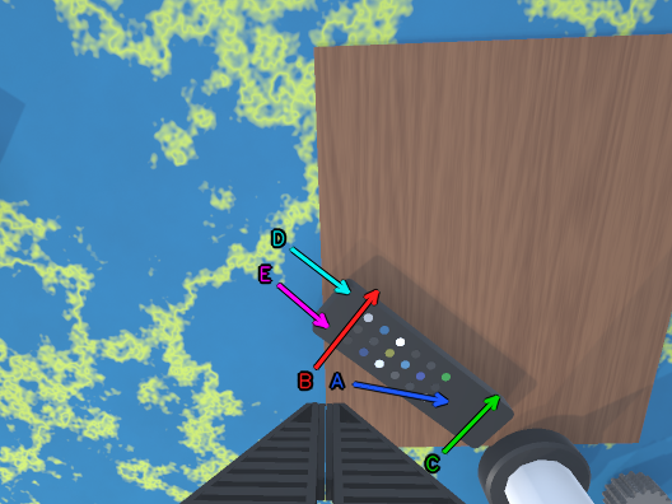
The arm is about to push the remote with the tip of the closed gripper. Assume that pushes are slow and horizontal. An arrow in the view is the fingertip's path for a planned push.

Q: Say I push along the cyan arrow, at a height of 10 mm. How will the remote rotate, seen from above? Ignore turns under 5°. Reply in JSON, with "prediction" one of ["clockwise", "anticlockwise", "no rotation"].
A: {"prediction": "no rotation"}
